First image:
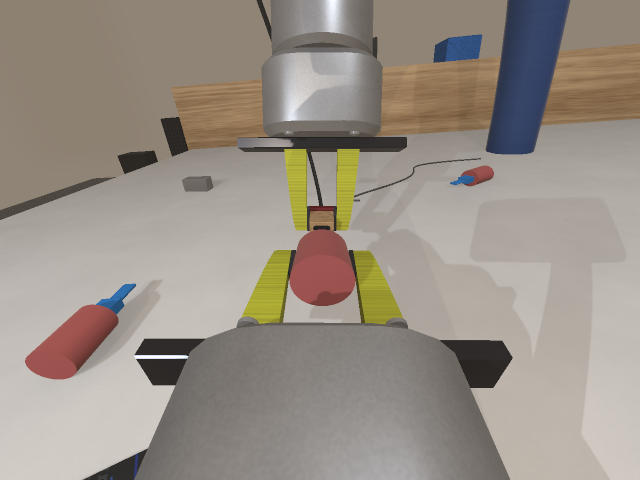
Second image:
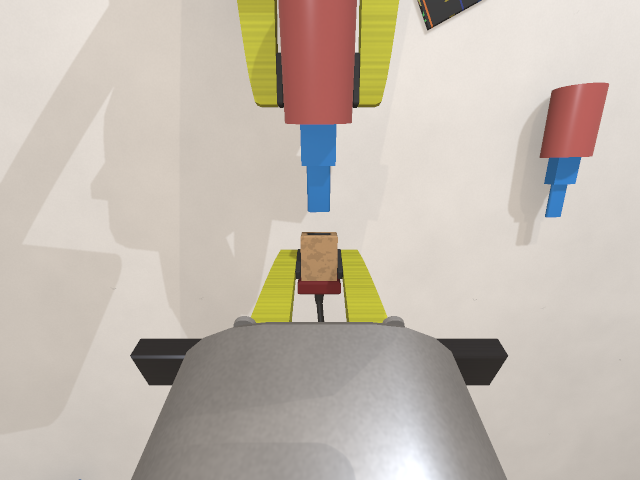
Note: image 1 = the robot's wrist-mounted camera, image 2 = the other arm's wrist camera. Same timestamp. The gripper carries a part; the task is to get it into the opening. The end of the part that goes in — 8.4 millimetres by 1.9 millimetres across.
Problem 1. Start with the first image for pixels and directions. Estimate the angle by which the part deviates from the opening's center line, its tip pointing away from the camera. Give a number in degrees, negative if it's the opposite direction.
9
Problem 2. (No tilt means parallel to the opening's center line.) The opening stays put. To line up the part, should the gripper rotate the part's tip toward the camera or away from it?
Rotate the tip 9° toward the camera.
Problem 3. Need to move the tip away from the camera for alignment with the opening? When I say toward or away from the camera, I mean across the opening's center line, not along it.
Yes
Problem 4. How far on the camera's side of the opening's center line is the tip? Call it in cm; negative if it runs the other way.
0.2
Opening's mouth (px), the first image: [321, 228]
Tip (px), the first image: [321, 231]
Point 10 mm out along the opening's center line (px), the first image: [321, 235]
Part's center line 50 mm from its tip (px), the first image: [322, 267]
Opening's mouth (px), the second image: [319, 233]
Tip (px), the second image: [318, 211]
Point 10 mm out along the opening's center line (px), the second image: [319, 208]
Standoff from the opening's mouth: 0.9 cm
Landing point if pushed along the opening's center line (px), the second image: [318, 235]
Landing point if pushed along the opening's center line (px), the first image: [321, 224]
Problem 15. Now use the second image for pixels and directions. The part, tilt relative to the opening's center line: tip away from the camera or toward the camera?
Away
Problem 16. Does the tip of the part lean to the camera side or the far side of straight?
It leans to the far side, by 9°.
